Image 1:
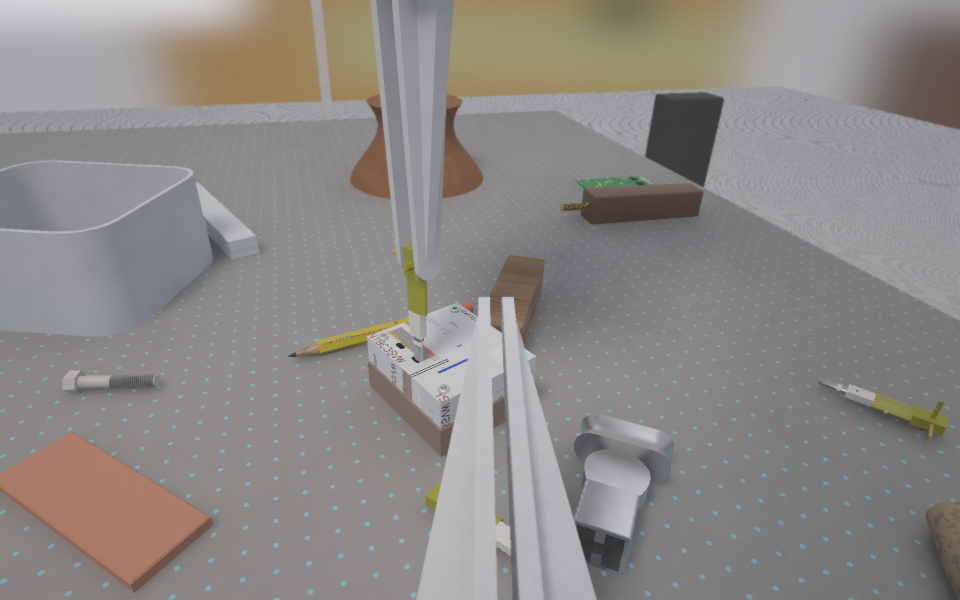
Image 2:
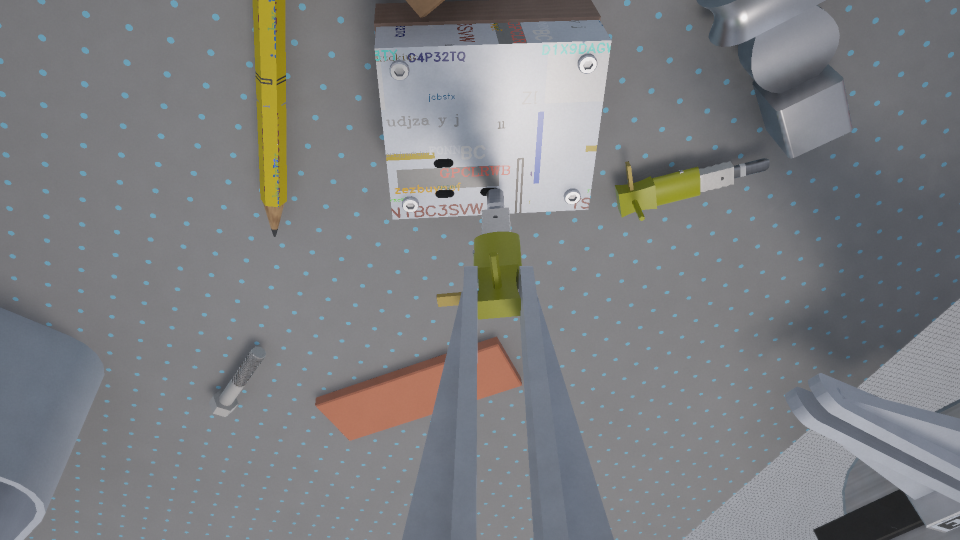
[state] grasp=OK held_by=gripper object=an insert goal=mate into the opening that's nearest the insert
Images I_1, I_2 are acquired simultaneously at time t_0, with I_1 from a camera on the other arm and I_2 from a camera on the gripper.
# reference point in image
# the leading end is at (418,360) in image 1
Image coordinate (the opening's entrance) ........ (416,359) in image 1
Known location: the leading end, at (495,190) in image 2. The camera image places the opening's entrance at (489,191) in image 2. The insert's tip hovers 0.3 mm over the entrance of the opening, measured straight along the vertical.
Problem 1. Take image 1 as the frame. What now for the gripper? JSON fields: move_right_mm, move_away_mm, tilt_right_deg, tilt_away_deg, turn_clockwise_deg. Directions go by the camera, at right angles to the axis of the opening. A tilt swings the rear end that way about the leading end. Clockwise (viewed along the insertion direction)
{"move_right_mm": -1.1, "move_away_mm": 1.1, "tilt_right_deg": 0, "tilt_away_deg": -6, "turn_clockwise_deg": 7}
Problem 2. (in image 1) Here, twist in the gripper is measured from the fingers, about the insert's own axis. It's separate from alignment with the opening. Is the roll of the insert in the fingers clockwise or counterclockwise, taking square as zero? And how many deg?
counterclockwise, 7 degrees
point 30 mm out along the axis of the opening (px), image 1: (413,298)
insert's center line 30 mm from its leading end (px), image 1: (416,295)
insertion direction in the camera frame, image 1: [-0.03, 0.87, 0.50]
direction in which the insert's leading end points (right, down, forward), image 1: [-0.02, 0.91, 0.41]
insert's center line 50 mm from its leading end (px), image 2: (499,307)
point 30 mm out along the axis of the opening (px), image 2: (501,260)
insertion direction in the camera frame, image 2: [-0.09, -0.66, 0.75]
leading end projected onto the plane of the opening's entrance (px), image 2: (494,190)
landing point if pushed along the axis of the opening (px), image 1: (418,360)
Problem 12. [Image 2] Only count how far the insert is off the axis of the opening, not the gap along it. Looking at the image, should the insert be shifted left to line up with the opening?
Yes
